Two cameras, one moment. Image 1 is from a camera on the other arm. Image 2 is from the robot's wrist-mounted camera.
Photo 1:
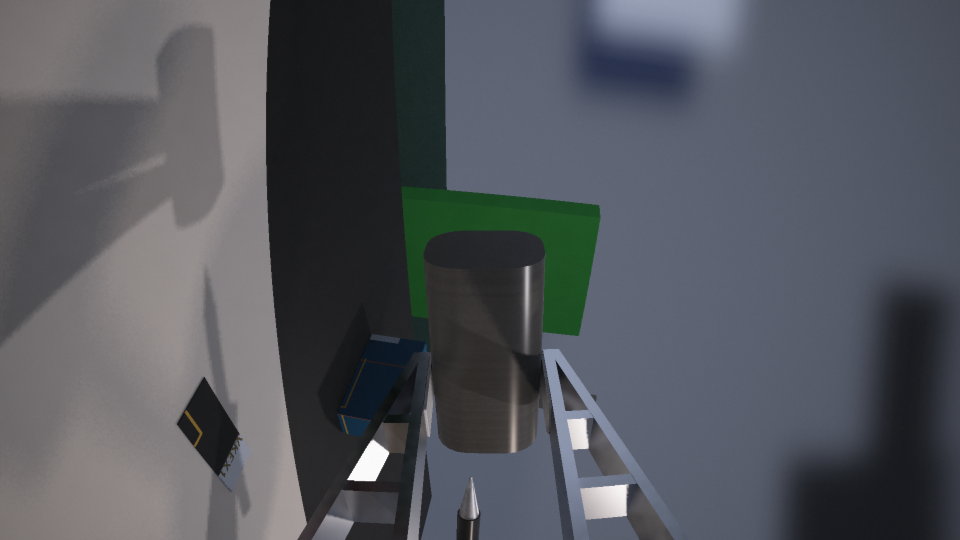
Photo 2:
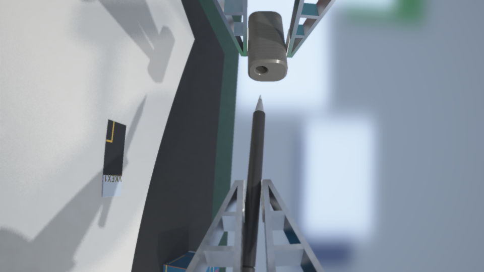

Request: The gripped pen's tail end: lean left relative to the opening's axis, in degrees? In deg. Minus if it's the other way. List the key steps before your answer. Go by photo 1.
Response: Leading end at (471, 476)
20 mm back along its center line: (468, 522)
If it were straight, that would be at (473, 516)
The difference has a component of 4.7 px left
At about 3.05 px/mm, that's 4.7 / 3.05 = 1.5 mm
Its tail end leans asin(1.5 / 20) = 4° that way, so its leading end points right
Answer: 4

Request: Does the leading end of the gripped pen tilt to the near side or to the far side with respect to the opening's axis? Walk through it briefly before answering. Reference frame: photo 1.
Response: Leading end at (471, 476)
20 mm back along its center line: (468, 522)
If it were straight, that would be at (473, 516)
The difference has a component of 6.1 px to the near side
At about 2.31 px/mm, that's 6.1 / 2.31 = 2.6 mm
Its tail end leans asin(2.6 / 20) = 7° that way, so its leading end points to the far side
Answer: Far side
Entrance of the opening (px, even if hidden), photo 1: (471, 432)
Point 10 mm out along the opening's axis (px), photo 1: (472, 457)
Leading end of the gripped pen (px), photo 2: (260, 95)
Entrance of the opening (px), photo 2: (261, 70)
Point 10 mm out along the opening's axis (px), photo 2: (261, 82)
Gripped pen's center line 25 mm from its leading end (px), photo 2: (258, 126)
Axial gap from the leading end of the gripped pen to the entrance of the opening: 19.6 mm
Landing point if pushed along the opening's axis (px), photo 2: (260, 71)
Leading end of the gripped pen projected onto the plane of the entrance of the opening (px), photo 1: (468, 430)

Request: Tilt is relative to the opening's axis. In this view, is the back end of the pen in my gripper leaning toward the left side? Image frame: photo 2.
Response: Yes
